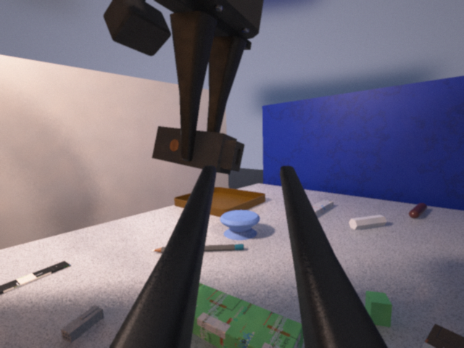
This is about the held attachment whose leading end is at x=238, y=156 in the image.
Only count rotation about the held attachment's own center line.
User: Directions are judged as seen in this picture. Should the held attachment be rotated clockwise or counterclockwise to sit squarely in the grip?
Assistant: Counterclockwise
